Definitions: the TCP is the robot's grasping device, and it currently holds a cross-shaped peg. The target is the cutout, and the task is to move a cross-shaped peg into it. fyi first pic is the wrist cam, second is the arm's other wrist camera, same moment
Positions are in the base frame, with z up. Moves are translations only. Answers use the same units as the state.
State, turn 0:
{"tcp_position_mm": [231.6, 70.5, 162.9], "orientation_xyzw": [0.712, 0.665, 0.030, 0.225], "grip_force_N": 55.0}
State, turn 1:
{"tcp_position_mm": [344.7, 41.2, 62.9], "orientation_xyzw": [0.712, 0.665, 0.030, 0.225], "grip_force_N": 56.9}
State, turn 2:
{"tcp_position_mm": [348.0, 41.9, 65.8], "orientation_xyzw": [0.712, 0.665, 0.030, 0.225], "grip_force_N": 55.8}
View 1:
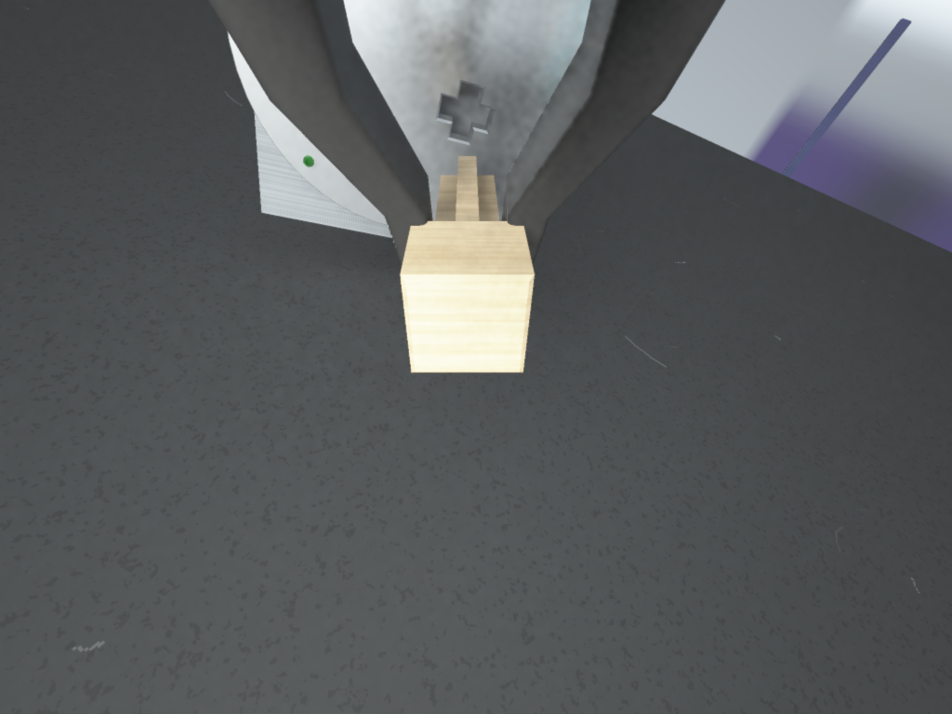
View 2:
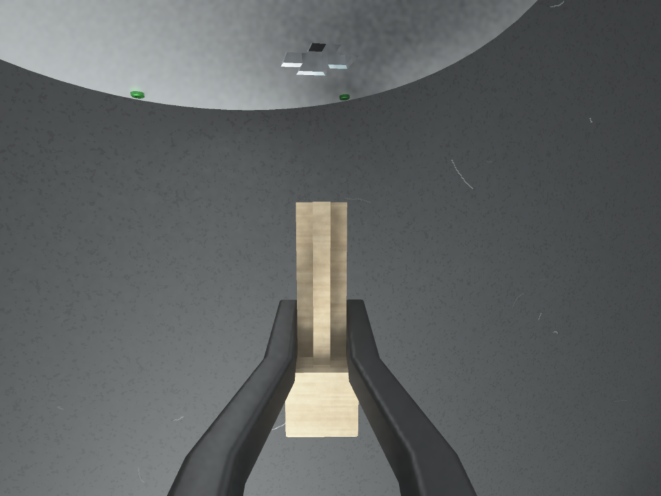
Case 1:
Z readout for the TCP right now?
65.8 mm
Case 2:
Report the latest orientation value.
[0.712, 0.665, 0.030, 0.225]
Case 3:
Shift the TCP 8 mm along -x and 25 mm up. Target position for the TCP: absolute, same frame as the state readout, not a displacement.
[340.0, 41.9, 90.8]
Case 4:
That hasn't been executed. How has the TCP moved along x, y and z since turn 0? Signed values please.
[116.4, -28.6, -97.1]
